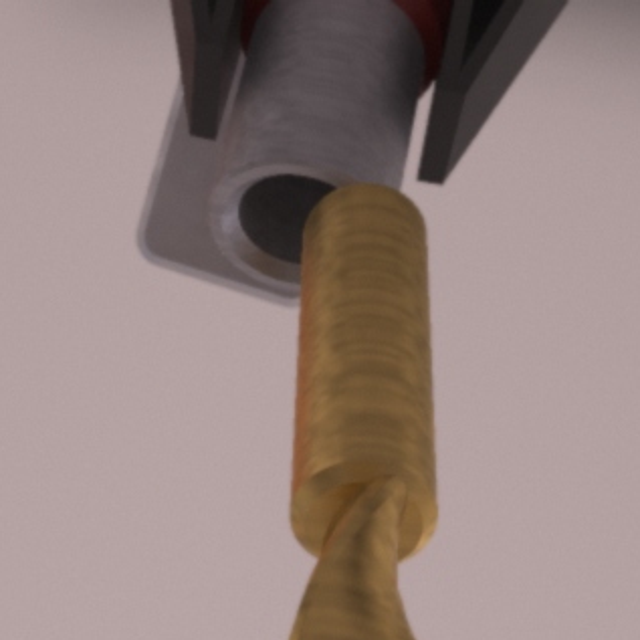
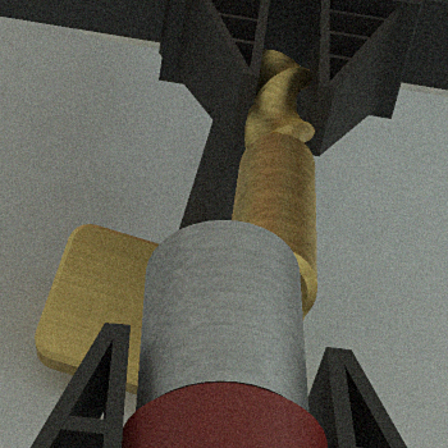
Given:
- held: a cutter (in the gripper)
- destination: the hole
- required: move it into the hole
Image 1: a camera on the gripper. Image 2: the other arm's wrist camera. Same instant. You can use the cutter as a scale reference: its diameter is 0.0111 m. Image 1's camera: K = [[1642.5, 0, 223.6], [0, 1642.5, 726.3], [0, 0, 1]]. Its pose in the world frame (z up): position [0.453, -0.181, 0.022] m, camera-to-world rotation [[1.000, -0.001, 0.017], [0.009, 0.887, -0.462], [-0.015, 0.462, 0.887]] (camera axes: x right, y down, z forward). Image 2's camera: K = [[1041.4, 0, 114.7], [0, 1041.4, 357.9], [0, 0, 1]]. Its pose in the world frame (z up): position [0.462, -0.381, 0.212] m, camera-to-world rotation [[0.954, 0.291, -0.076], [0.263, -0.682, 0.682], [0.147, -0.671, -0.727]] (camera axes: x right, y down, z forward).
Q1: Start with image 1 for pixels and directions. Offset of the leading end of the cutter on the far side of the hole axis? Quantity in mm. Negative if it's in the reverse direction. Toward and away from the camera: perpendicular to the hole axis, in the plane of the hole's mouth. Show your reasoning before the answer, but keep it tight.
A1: Leading end at [364, 231], hole at [297, 231]
Gap along the axis ≈ 1.7 mm
Pushed straight in, it lands at [367, 217]
Its miss has a component of 29.4 px nearer to the camera
Scale that way ≈ 7.75 px/mm
Offset = 29.4 / 7.75 = 3.8 mm
Final answer: -3.8
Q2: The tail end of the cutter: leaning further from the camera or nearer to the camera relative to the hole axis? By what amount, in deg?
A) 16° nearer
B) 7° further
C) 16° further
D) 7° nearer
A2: A
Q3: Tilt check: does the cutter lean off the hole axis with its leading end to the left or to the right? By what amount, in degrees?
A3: 6° left
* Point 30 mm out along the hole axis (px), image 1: [235, 500]
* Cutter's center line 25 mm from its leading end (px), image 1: [363, 407]
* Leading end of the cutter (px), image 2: [269, 293]
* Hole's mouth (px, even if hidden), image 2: [222, 275]
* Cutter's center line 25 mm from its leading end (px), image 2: [274, 205]
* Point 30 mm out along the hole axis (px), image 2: [222, 116]
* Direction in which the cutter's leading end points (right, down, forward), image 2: [-0.15, 0.53, -0.83]
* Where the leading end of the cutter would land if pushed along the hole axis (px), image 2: [269, 304]
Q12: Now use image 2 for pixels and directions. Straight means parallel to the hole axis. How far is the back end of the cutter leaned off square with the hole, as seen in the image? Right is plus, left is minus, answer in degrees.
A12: 3°
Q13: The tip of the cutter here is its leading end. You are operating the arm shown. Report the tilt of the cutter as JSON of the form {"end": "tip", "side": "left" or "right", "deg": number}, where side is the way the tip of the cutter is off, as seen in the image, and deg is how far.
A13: {"end": "tip", "side": "left", "deg": 3}
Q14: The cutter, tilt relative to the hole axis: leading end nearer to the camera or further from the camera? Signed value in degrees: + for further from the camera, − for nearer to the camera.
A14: -17
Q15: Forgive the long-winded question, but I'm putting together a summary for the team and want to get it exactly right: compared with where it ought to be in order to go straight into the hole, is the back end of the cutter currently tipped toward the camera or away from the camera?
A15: Away
